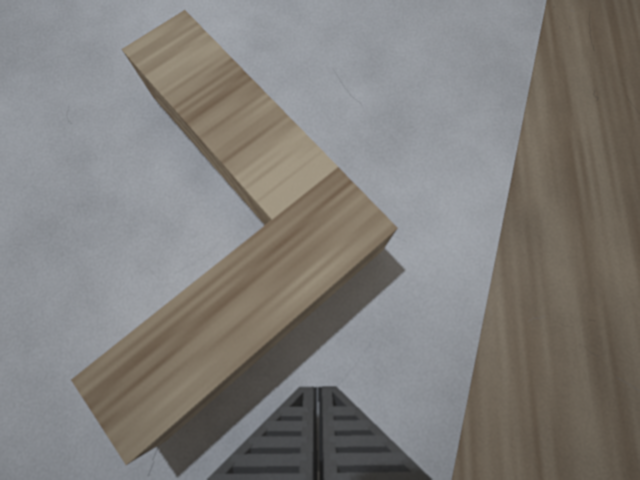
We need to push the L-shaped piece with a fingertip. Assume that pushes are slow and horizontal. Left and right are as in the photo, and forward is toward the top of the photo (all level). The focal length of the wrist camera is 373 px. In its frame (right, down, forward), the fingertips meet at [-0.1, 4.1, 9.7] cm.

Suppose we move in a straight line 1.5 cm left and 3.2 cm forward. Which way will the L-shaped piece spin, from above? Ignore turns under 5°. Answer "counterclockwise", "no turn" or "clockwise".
no turn
